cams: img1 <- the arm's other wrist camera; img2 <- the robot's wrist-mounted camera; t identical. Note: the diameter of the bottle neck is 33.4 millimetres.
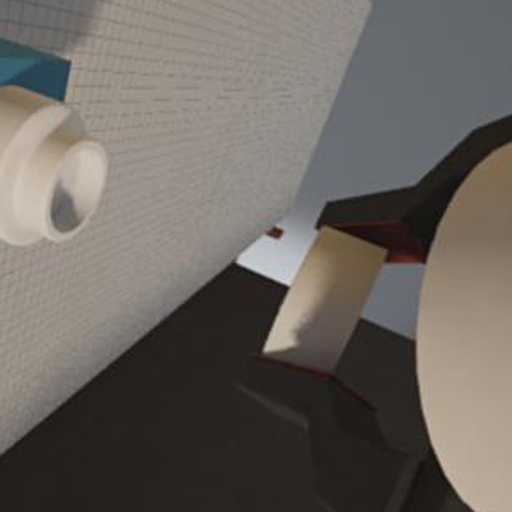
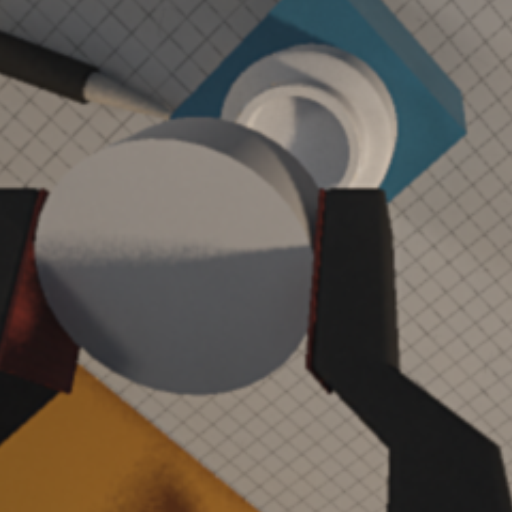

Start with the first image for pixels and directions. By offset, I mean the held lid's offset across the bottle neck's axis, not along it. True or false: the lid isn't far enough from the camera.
False
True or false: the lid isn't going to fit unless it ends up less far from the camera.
True
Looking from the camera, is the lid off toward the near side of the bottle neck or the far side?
Far side
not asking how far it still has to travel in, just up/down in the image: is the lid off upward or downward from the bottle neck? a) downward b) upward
a
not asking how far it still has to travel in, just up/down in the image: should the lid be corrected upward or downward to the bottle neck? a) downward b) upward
b
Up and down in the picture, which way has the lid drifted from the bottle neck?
Down
